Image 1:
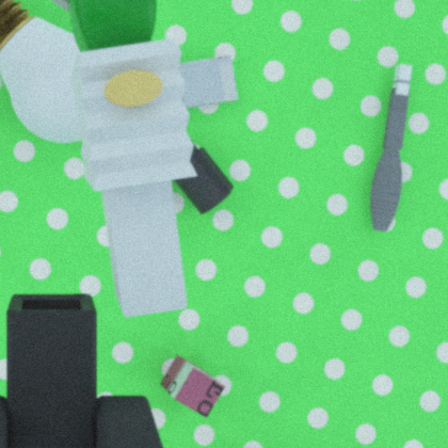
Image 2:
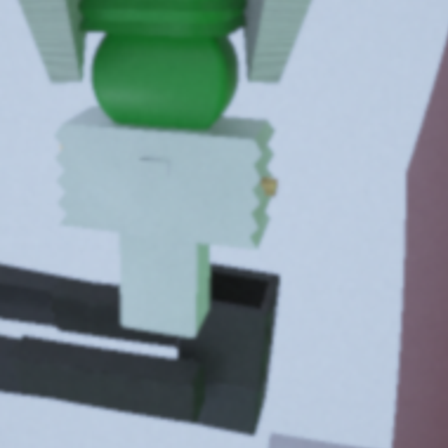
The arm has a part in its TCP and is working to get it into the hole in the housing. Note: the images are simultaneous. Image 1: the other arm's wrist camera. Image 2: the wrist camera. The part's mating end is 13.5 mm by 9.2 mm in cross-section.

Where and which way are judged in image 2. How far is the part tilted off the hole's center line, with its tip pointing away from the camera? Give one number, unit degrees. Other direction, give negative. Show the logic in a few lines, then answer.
Tip at x=165, y=319
50 mm back along its center line: x=165, y=40
If it were straight, that would be at x=165, y=52
The difference has a component of 15.2 px away from the camera
At about 2.04 px/mm, that's 15.2 / 2.04 = 7.5 mm
Its back end leans asin(7.5 / 50) = 9° that way, so its tip points toward the camera
Final answer: -9

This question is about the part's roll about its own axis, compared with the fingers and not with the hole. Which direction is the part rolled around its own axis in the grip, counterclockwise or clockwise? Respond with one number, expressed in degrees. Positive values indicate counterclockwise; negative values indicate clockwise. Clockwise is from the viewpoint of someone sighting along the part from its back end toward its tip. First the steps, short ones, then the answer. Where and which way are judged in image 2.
Across its tip, its midline runs from x=132, y=314 to x=200, y=325
Square in the fingers, that would run from x=130, y=319 to x=201, y=319
So it's rolled about 17° clockwise
Final answer: -17

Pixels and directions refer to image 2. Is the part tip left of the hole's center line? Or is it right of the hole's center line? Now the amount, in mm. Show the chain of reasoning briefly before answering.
Tip at x=165, y=319, hole at x=230, y=285
Gap along the axis ≈ 1.1 mm
Pushed straight in, it lands at x=165, y=324
Its miss has a component of 63.7 px left
Scale that way ≈ 5.31 px/mm
Offset = 63.7 / 5.31 = 12.0 mm
Final answer: 12.0 mm left

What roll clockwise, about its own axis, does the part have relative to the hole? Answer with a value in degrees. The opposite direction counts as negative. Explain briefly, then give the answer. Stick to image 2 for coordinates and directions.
Across its tip, its midline runs from x=132, y=314 to x=200, y=325
Matched to the hole, that would run from x=132, y=314 to x=200, y=325
So it's rolled about 0°
Final answer: 0

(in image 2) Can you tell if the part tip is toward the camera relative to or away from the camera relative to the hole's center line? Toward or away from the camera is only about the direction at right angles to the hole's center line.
toward

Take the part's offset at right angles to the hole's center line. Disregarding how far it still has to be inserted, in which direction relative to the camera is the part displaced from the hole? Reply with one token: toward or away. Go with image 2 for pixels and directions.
toward

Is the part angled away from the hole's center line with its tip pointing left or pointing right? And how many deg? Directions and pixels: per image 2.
1° right

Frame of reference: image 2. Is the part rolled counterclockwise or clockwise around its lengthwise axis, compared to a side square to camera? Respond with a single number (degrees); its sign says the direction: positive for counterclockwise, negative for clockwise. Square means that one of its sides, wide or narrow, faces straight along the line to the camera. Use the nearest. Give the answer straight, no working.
-17
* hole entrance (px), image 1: x=51, y=301
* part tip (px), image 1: x=150, y=303
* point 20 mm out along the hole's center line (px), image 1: x=51, y=177
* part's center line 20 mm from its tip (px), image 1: x=132, y=171
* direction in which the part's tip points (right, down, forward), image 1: [0.15, 0.98, 0.12]
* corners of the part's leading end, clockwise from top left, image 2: x=140, y=303, x=206, y=313, x=193, y=337, x=124, y=326
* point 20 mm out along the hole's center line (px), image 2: x=236, y=196
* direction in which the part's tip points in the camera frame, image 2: [0.00, 0.94, 0.35]
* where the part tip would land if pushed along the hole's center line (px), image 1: x=150, y=310
